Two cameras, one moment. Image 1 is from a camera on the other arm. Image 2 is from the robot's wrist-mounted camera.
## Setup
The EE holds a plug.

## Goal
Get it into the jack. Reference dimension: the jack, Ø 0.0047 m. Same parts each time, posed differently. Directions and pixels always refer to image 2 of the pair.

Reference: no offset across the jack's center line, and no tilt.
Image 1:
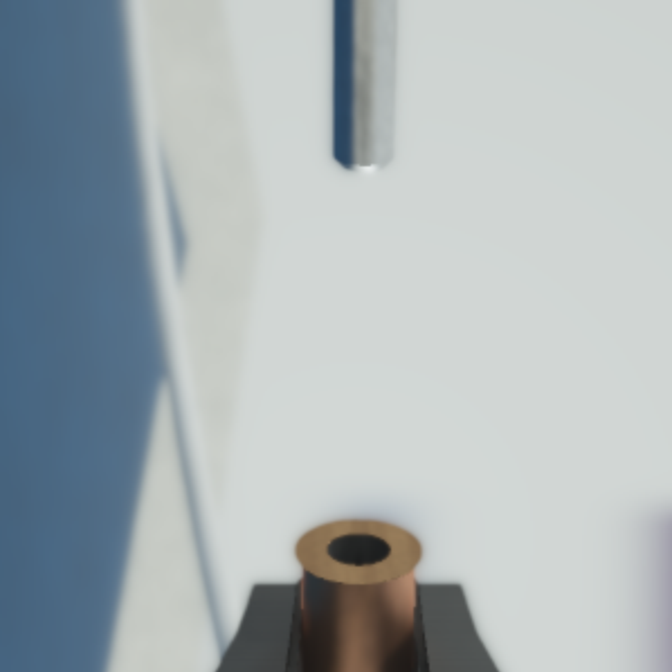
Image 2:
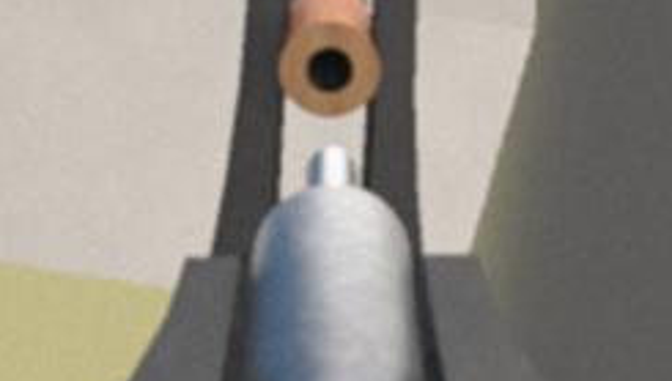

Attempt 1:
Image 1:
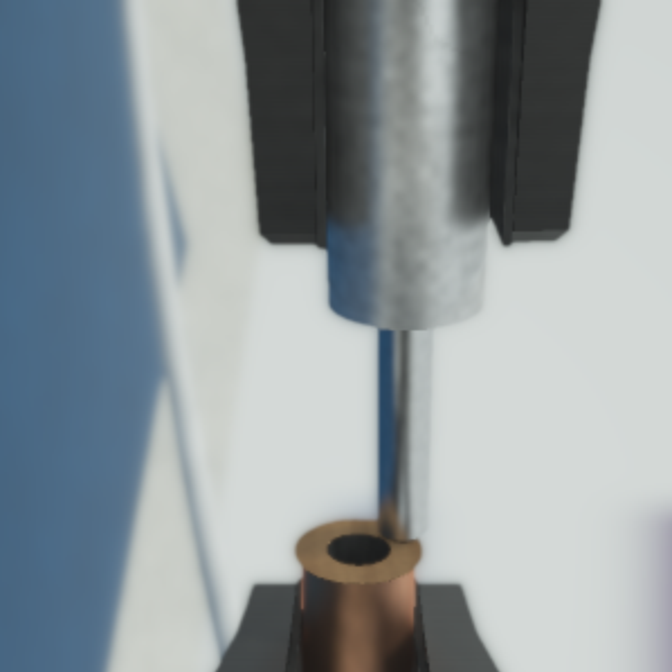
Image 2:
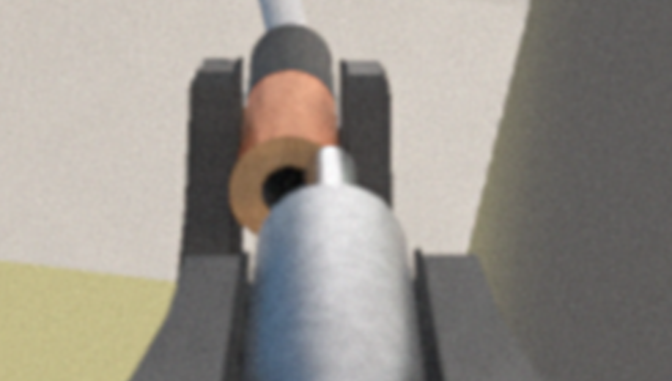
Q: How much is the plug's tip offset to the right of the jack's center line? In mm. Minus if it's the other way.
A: +3.4
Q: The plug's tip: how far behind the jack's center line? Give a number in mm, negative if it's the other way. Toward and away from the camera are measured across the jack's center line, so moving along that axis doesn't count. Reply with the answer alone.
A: -1.9
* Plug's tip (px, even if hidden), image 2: [330, 169]
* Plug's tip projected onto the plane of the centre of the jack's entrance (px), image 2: [330, 168]

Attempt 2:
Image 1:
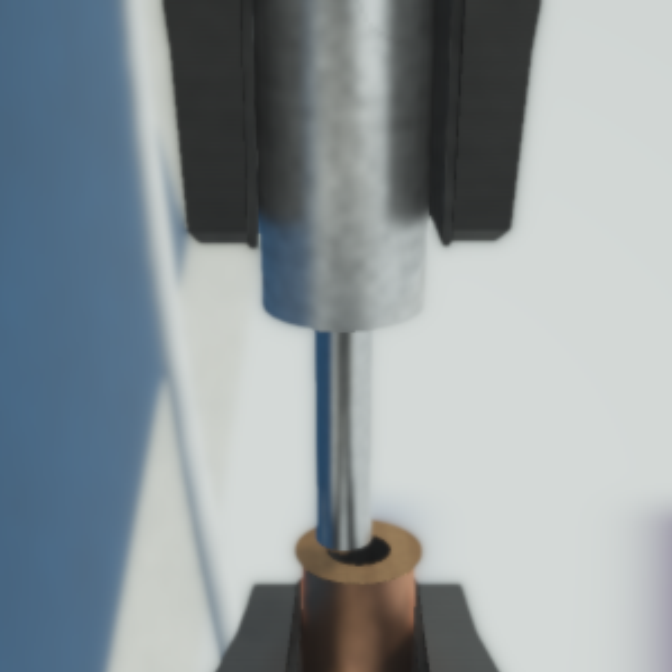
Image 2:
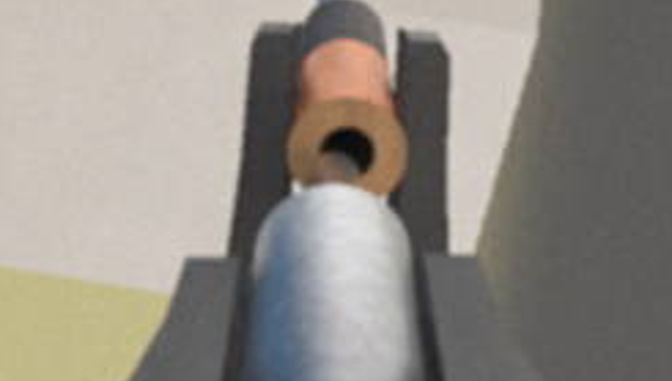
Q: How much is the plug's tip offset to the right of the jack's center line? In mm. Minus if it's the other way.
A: -1.2
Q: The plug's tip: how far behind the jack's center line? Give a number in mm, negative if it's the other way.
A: +1.3
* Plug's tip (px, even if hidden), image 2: [332, 174]
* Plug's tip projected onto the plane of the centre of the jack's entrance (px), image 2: [332, 168]

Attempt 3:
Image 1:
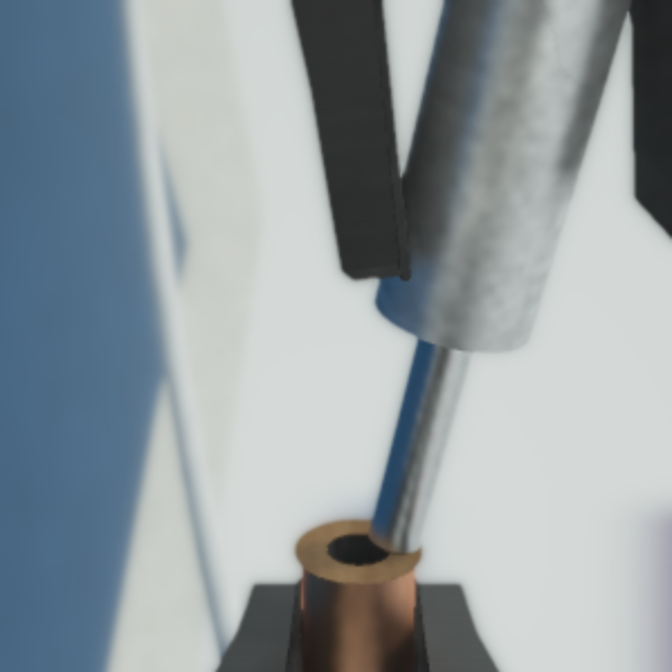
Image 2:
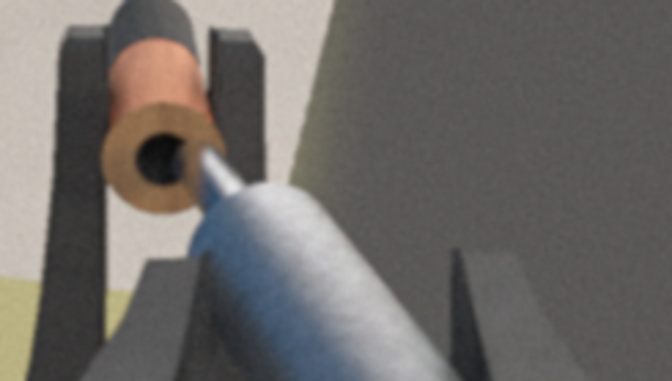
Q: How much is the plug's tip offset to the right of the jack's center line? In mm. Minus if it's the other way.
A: +2.5
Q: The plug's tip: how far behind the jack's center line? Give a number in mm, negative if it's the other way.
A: +0.3
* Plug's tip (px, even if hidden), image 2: [196, 160]
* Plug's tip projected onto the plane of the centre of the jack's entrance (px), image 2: [195, 158]

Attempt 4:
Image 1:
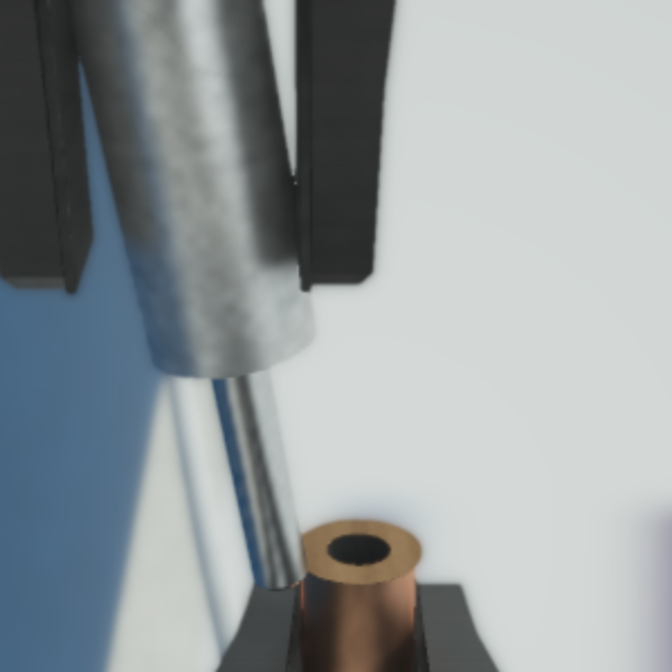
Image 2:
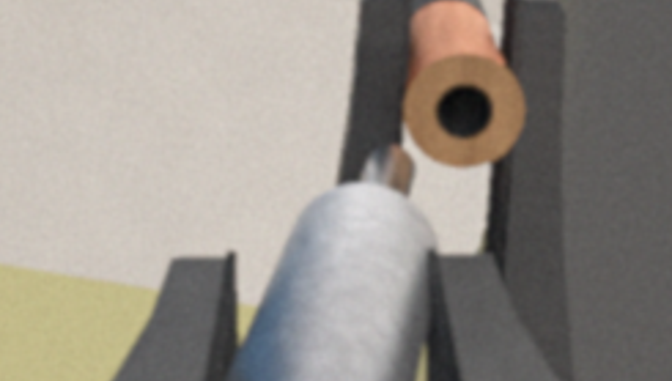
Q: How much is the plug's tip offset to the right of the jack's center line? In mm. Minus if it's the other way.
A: -6.4
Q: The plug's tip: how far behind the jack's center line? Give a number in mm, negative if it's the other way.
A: +3.3
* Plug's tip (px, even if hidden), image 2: [392, 166]
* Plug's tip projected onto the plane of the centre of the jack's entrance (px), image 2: [391, 164]
